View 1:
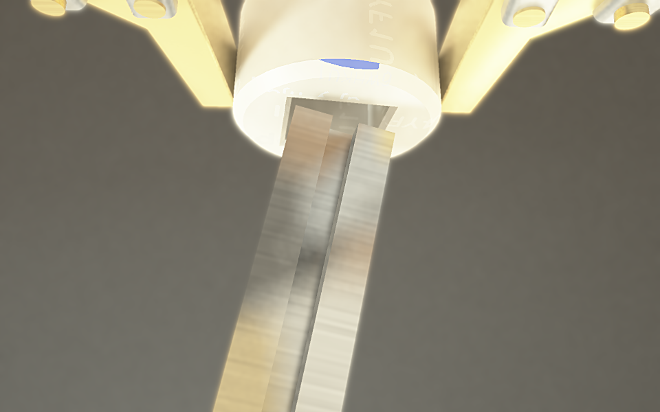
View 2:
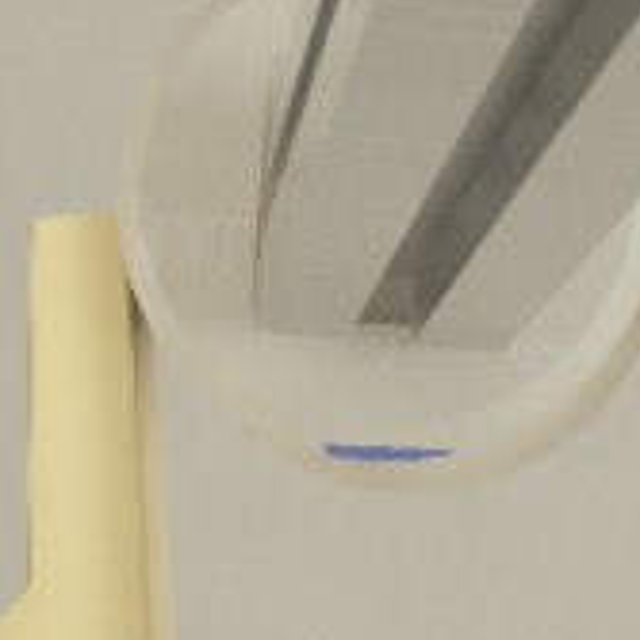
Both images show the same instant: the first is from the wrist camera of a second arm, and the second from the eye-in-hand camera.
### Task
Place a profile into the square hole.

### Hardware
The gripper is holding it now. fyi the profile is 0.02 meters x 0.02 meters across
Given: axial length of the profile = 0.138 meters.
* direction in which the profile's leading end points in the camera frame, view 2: [-0.20, 0.19, 0.96]
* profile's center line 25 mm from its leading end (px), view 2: [425, 150]
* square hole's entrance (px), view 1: [333, 127]
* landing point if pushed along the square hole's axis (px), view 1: [336, 119]
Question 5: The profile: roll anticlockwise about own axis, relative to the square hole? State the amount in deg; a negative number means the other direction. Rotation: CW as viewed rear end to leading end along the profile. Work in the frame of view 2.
-1
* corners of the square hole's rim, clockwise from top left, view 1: [292, 100], [391, 109], [368, 150], [284, 143]
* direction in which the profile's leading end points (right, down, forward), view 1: [0.21, -0.92, 0.33]
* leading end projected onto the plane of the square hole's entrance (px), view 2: [393, 233]
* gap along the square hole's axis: 5 mm
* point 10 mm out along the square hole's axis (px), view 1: [333, 169]
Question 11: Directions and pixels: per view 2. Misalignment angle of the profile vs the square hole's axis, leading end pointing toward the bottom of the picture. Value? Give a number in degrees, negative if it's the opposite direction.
0
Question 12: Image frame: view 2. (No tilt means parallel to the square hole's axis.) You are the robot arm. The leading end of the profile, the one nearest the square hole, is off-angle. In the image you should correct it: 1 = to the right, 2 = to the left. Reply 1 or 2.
1
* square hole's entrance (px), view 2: [396, 190]
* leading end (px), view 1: [336, 140]
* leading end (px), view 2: [388, 221]
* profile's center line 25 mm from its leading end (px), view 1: [310, 253]
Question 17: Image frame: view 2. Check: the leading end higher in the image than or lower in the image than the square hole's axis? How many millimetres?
4 mm lower
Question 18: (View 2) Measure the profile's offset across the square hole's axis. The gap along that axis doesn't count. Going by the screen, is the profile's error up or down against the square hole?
The error is down on the screen.
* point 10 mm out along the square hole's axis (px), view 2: [384, 163]
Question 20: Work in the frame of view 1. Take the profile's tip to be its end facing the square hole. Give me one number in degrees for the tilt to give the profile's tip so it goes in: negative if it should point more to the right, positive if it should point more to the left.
+11°
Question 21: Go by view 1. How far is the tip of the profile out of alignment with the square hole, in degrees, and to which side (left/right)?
11 degrees, right
